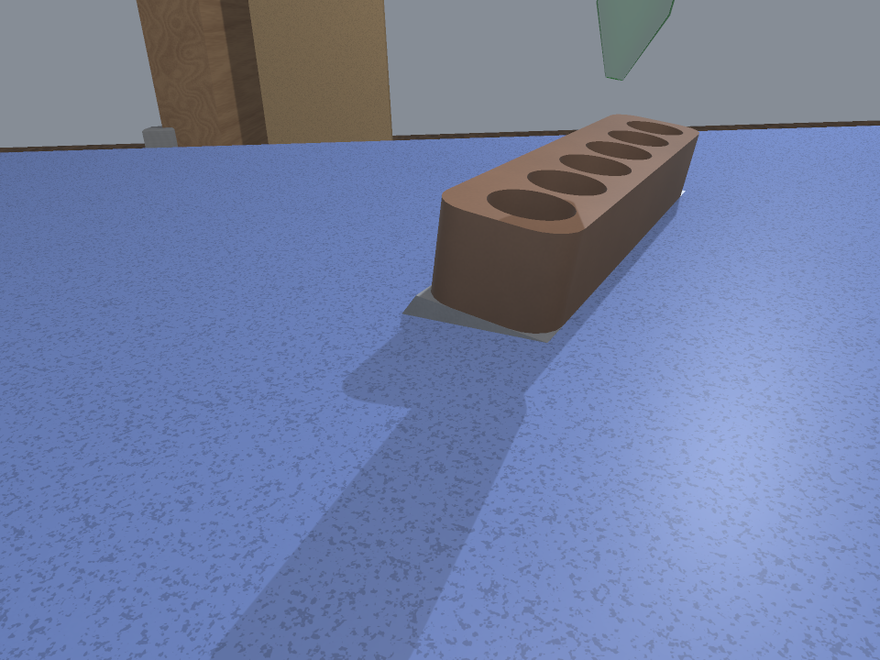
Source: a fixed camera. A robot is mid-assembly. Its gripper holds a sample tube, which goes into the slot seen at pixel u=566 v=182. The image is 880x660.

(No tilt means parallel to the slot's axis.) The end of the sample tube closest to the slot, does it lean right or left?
It leans left.

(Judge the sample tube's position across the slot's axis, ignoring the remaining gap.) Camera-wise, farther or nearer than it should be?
Farther

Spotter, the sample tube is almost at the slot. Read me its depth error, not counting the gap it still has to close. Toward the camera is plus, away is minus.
-18.3 mm

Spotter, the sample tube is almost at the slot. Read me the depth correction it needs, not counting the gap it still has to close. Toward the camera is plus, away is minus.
+18.3 mm

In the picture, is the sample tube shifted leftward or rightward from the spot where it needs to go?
It's shifted rightward.

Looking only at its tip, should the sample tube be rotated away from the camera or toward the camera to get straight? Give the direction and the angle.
Away from the camera, 3°

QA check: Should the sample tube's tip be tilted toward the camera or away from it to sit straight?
The tip should be tilted 3° away from the camera.

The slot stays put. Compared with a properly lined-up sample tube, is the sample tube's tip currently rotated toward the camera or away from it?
The tip is rotated 3° toward the camera.
